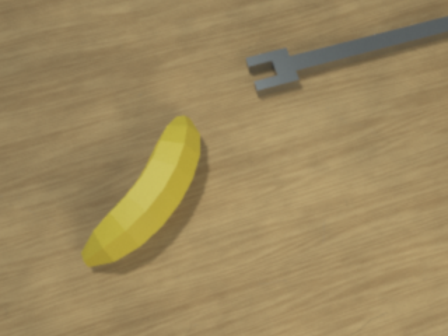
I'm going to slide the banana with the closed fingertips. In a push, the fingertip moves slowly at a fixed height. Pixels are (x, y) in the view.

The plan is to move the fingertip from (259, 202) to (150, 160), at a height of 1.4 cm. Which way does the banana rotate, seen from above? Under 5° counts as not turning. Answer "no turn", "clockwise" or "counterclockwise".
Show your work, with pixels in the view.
In the view, it goes mostly left.
The center of mass is at (153, 189).
The push's line passes above the center of mass.
Pushing left, above the center of mass, turns it counterclockwise.
Answer: counterclockwise
